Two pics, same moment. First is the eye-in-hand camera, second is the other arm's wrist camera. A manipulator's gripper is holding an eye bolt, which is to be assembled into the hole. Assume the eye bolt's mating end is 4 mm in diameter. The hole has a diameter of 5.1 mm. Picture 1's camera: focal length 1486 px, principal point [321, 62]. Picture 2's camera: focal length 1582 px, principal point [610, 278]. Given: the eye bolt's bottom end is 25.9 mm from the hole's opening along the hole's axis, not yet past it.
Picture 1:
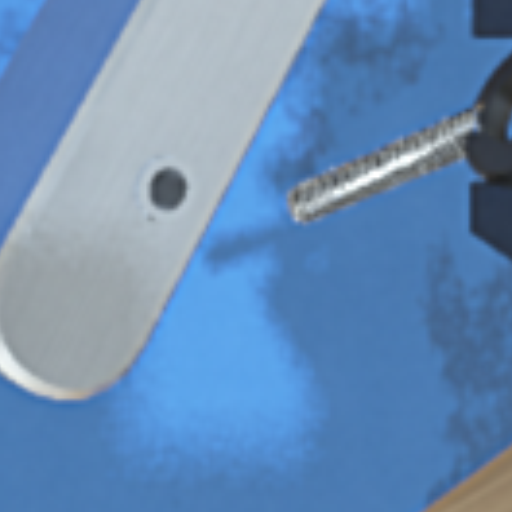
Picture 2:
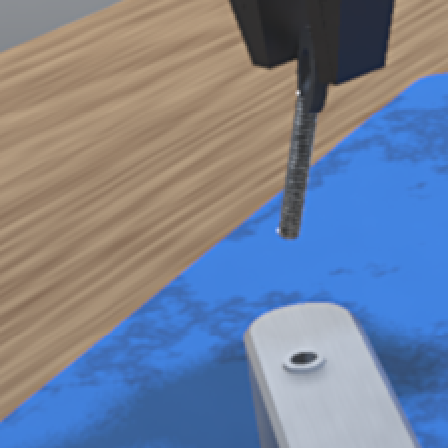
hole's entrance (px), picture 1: [168, 189]
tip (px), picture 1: [301, 204]
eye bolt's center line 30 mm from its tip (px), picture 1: [492, 122]
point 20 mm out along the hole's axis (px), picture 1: [265, 210]
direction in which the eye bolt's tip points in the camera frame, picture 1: [-0.56, 0.31, 0.77]
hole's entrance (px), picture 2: [303, 358]
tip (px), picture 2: [288, 233]
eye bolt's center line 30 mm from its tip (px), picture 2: [308, 93]
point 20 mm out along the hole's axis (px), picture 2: [289, 261]
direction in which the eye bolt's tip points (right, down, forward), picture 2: [-0.24, 0.76, 0.61]
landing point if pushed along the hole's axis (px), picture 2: [306, 361]
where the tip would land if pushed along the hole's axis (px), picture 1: [171, 177]

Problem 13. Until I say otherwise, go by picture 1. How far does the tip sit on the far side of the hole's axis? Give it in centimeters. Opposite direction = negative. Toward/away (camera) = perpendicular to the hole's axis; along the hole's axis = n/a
0.01

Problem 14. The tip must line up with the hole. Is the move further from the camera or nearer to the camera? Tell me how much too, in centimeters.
nearer, 0.01 cm

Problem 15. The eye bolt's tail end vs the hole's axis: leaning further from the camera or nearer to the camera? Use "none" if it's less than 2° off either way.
nearer

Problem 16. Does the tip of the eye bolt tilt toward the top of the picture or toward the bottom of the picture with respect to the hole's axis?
down
